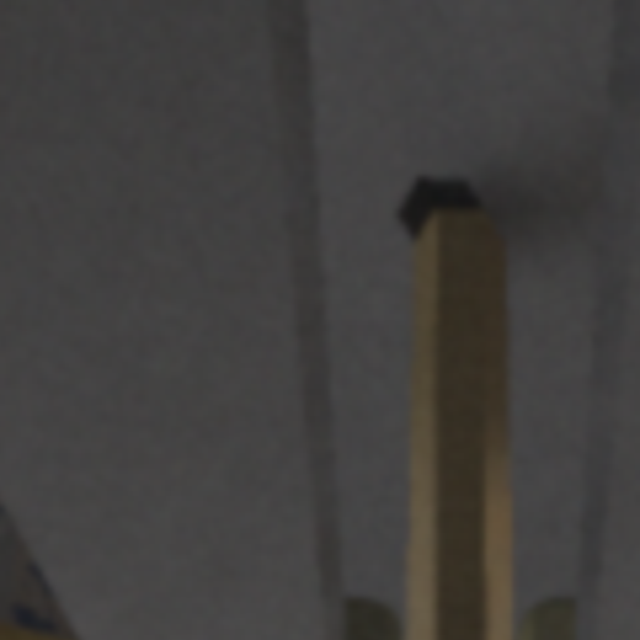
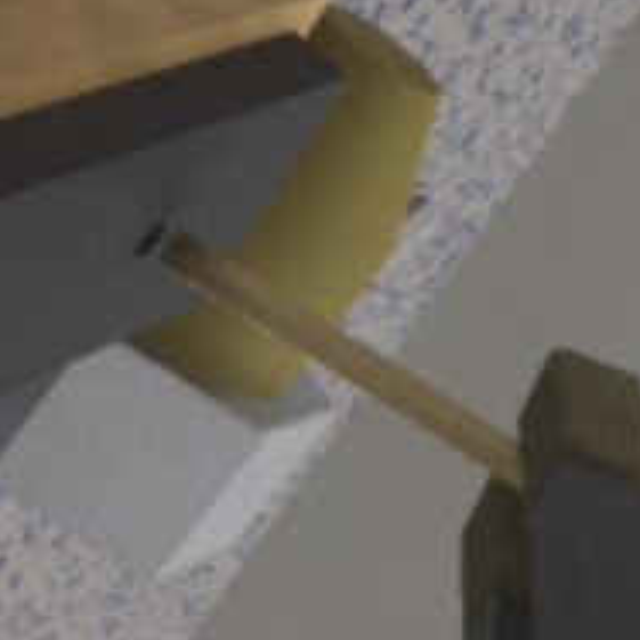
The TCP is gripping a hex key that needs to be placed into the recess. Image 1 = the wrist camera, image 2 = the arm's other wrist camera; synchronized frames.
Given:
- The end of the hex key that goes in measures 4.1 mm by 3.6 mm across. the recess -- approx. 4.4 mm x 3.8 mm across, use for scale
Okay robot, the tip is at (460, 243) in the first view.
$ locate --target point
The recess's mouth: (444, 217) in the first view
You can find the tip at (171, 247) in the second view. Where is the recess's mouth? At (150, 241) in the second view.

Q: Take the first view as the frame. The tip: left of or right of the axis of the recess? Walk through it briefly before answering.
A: Tip at (460, 243), recess at (444, 217)
Gap along the axis ≈ 2.1 mm
Pushed straight in, it lands at (469, 216)
Its miss has a component of 23.6 px right
Scale that way ≈ 22.71 px/mm
Offset = 23.6 / 22.71 = 1.0 mm
Answer: Right

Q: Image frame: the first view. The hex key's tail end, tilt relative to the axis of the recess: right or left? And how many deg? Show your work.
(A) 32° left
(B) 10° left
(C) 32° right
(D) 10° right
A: Tip at (460, 243)
20 mm back along its center line: (460, 514)
If it were straight, that would be at (365, 513)
The difference has a component of 89.5 px right
At about 24.79 px/mm, that's 89.5 / 24.79 = 3.6 mm
Its tail end leans asin(3.6 / 20) = 10° that way, so its tip points left
Answer: D

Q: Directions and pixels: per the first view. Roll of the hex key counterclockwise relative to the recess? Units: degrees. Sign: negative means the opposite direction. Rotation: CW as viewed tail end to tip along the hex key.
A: -2

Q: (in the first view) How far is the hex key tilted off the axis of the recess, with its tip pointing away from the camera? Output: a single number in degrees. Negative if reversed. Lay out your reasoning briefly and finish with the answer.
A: If it were straight, the hex key would be seen about 34° from end-on
It's seen about 31° from end-on
Its tail end leans 34 - 31 = 3° toward the camera, so its tip points away from the camera
Answer: +3

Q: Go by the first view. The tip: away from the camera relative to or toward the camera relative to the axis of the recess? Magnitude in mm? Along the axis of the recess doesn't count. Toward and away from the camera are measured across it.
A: Toward, 0.5 mm

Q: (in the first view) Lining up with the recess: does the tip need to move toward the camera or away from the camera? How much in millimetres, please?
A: Away, 0.5 mm
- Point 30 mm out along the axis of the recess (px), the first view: (295, 632)
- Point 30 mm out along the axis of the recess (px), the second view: (390, 460)
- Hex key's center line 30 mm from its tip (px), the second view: (443, 418)
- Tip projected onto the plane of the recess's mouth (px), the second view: (155, 232)
